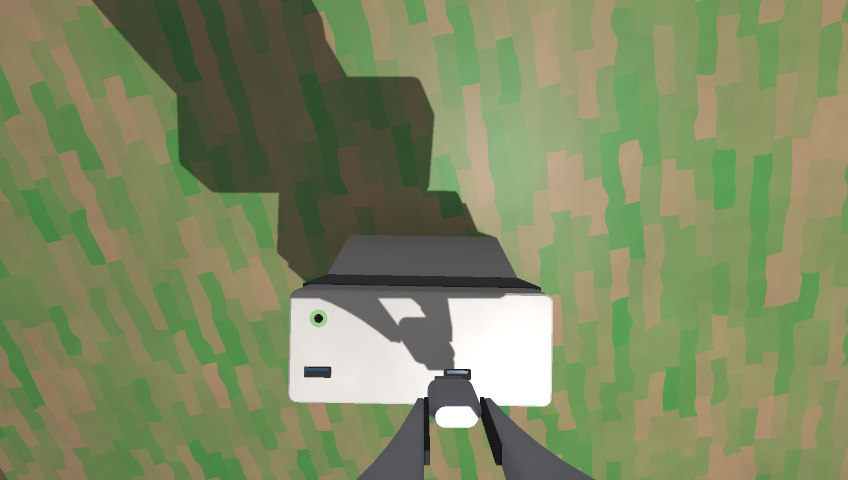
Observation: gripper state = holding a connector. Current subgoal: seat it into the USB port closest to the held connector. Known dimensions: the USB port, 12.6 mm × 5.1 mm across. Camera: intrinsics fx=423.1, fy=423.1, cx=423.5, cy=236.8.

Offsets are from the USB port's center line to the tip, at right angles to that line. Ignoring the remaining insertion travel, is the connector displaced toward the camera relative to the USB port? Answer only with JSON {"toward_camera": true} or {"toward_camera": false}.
{"toward_camera": true}
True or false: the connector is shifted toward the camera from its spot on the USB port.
True
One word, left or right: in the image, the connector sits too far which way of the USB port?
left
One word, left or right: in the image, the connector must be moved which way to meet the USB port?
right
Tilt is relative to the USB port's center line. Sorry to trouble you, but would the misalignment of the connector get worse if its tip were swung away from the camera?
Yes
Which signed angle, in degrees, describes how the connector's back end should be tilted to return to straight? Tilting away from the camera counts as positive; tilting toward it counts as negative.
+2°
